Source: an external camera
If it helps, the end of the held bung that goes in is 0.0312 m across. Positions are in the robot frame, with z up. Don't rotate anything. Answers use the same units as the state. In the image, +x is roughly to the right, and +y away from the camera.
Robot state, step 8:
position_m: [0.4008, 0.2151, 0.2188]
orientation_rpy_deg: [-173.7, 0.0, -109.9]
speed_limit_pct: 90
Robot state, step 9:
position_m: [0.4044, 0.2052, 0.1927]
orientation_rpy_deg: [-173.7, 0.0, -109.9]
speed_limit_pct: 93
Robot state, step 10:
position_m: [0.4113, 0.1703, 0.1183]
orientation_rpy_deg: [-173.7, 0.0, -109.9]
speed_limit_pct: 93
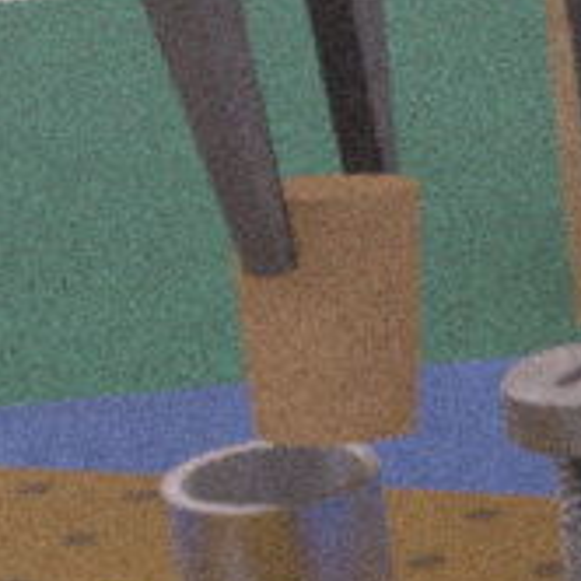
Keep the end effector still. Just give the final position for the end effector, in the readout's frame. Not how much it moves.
[0.4113, 0.1703, 0.1183]
